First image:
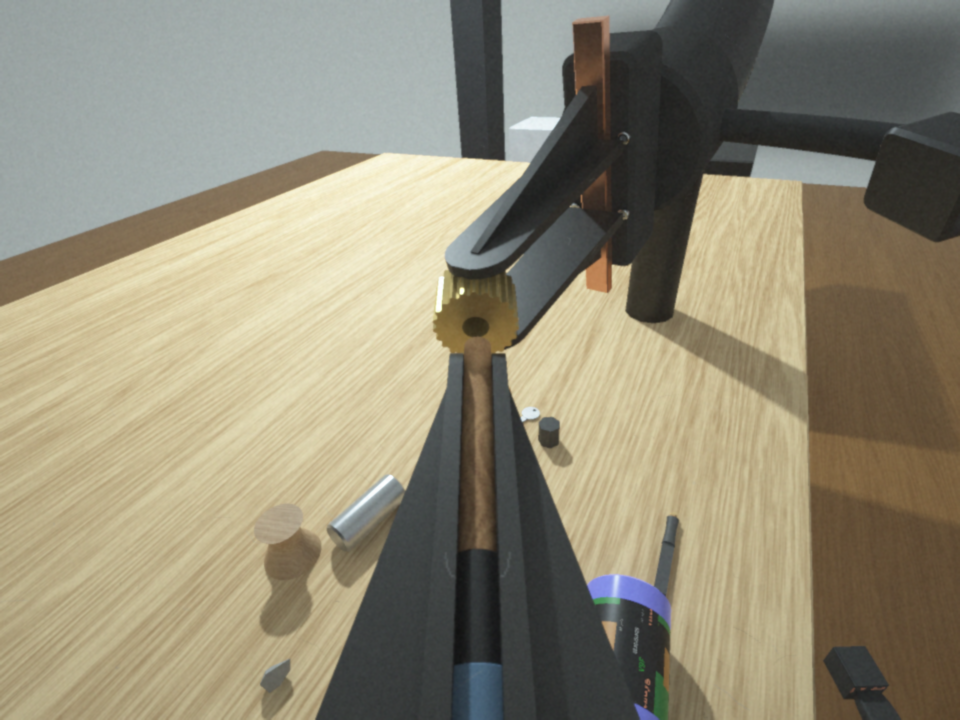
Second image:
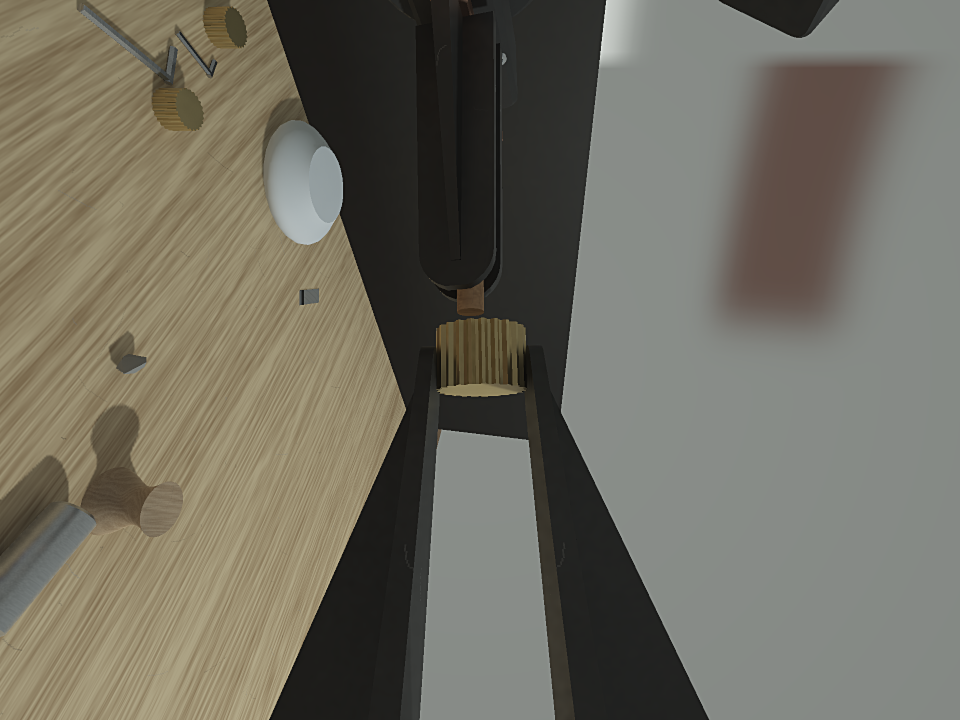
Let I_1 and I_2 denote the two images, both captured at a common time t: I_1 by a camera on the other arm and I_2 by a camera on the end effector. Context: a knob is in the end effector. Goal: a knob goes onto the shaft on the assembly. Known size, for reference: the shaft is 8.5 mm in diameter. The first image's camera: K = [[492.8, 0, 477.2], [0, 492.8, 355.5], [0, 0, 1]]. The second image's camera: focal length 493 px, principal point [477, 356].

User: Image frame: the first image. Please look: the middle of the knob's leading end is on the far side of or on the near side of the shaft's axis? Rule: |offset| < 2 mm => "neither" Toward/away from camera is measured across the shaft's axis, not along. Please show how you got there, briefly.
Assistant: The first image: leading end at [475, 327], shaft at [477, 346]
The second image: leading end at [480, 330], shaft at [470, 312]
Let g be the gap along the axis, d the offset away from the first image's camera, and s the offset to the right in the first image
s ≈ -0.6 mm
In the first image it looks 6.2 mm out along the axis: 0.67 g - 0.74 d = 6.2
In the second image it looks 5.7 mm out along the axis: 0.96 g + 0.06 d - 0.29 s = 5.7
Solving: g = 5.9 mm, d = -3.0 mm
Answer: near side
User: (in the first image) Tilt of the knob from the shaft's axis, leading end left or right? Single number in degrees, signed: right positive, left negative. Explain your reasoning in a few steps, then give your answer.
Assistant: Leading end at [475, 327]
10 mm back along its center line: [475, 308]
If it were straight, that would be at [475, 308]
The difference has a component of 0.0 px right
At about 2.98 px/mm, that's 0.0 / 2.98 = 0.0 mm
Its rear end leans asin(0.0 / 10) = 0° that way
Answer: 0
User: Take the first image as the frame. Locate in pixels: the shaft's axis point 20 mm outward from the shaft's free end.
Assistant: [477, 308]
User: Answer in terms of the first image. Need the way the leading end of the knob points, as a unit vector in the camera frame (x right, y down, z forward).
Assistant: [0.00, 0.68, -0.73]
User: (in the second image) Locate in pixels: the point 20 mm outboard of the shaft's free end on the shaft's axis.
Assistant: [471, 375]
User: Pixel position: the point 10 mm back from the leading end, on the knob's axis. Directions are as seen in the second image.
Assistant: [481, 362]
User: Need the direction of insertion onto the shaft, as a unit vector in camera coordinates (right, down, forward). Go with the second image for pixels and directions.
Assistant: [-0.01, -0.98, 0.21]
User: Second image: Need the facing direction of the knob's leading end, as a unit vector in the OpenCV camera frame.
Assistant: [-0.02, -0.98, 0.21]
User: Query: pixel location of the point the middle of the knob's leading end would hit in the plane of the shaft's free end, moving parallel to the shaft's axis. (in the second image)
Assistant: [480, 312]
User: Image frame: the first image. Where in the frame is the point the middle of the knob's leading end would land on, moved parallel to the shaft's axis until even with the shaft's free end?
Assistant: [475, 339]
